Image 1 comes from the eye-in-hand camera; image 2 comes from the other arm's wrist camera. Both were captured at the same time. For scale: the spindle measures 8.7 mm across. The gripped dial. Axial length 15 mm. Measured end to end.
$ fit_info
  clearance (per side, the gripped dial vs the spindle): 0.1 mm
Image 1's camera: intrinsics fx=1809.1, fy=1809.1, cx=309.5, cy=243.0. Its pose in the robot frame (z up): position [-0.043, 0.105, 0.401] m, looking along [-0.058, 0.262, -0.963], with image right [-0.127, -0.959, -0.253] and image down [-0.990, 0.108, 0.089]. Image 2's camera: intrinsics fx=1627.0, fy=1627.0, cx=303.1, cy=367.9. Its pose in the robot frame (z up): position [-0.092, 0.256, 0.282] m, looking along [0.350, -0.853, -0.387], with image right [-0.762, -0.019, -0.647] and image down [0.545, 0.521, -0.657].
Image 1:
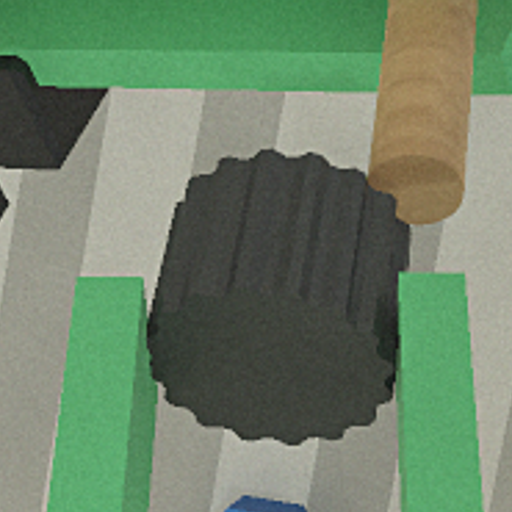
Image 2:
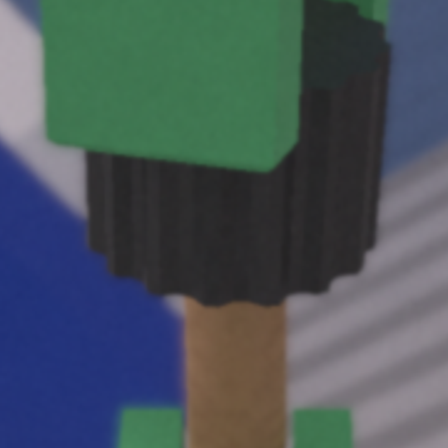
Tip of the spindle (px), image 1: [415, 190]
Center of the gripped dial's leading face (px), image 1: [292, 233]
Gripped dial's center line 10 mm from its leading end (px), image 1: [277, 319]
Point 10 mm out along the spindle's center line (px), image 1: [407, 272]
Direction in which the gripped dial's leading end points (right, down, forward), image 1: [0.13, -0.74, 0.66]
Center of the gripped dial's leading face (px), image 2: [231, 233]
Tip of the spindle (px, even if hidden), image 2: [234, 207]
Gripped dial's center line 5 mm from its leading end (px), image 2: [233, 172]
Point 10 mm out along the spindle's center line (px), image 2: [233, 90]
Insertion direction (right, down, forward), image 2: [-0.01, 0.85, 0.52]
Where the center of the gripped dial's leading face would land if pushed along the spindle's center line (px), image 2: [232, 272]
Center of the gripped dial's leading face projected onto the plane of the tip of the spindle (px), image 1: [296, 207]

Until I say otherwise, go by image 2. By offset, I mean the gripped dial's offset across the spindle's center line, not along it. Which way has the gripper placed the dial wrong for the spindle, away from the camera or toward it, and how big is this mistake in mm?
Toward the camera, 11.1 mm.

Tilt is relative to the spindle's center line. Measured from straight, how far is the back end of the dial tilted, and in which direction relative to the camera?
1.8°, toward the camera

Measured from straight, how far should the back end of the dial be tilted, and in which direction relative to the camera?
1.8°, away from the camera

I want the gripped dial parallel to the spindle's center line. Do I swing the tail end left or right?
Left

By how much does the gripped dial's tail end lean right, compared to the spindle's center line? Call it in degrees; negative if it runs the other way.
2.0

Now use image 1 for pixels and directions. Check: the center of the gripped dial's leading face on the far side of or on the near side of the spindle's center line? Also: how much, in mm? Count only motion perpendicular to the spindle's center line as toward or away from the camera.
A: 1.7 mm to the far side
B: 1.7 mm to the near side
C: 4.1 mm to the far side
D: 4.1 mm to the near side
C

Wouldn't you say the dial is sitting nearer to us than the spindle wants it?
No
